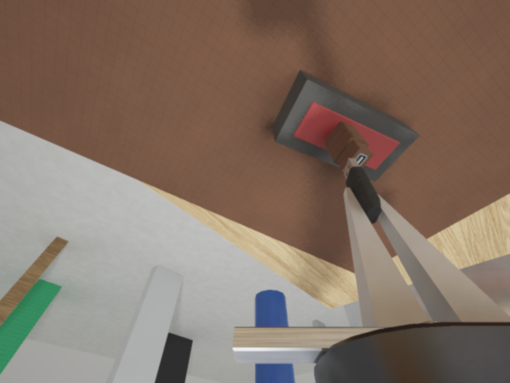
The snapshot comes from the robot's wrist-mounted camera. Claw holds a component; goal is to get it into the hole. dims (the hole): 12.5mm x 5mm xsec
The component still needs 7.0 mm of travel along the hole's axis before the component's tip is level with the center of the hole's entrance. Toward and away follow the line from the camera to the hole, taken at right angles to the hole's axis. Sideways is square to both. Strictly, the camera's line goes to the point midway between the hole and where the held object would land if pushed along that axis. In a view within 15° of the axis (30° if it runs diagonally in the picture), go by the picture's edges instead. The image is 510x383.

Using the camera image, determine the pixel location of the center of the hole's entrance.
[357, 163]

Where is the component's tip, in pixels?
[349, 166]

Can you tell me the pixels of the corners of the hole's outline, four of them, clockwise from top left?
[360, 154], [366, 156], [354, 171], [348, 168]

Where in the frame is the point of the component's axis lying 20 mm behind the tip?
[357, 183]

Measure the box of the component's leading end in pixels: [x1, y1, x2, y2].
[343, 157, 355, 174]

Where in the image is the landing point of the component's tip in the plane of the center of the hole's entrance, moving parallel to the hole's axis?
[346, 160]

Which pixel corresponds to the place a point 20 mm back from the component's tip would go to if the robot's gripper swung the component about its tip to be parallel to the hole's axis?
[360, 185]

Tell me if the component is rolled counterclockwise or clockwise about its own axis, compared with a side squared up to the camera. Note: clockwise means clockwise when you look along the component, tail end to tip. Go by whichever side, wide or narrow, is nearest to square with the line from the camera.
Clockwise

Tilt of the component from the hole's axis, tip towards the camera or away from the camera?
Away

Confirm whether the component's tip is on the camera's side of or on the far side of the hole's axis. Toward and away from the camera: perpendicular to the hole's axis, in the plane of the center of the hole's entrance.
Camera's side

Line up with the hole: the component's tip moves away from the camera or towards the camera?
Away

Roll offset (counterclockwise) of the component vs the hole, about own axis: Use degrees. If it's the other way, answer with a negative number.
+23

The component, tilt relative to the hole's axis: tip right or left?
Right

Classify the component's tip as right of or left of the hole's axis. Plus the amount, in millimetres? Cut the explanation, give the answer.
5.1 mm left

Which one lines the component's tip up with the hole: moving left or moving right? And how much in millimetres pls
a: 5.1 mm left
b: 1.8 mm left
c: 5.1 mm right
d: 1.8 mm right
c

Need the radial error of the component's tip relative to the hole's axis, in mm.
8.4
